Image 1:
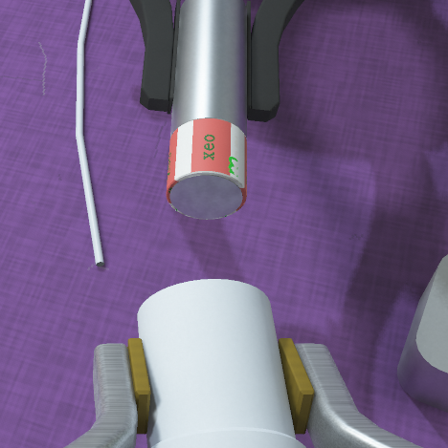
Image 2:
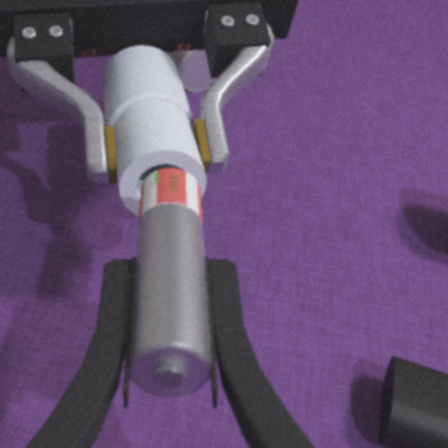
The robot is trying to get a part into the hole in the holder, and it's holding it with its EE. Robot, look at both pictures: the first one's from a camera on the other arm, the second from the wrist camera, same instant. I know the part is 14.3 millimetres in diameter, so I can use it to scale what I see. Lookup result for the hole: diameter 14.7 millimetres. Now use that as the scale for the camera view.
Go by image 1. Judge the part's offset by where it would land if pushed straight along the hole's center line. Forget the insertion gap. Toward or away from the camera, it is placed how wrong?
Too much toward the camera
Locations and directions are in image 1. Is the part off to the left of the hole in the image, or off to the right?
It's off to the right.
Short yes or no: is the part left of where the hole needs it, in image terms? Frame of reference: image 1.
No
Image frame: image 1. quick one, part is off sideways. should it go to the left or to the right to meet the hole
to the left
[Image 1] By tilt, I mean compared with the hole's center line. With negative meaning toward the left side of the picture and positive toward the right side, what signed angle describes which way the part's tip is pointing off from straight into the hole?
-8°
